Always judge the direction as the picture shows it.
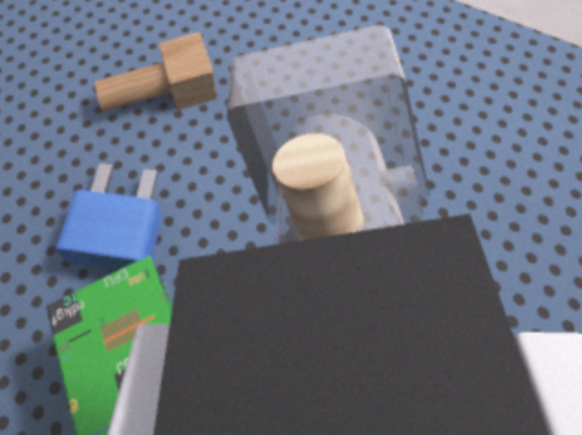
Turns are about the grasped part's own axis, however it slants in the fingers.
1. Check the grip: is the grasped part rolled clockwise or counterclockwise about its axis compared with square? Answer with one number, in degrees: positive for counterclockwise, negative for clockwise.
14

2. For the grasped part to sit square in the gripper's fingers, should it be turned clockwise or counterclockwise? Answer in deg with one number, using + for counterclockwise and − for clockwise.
-14
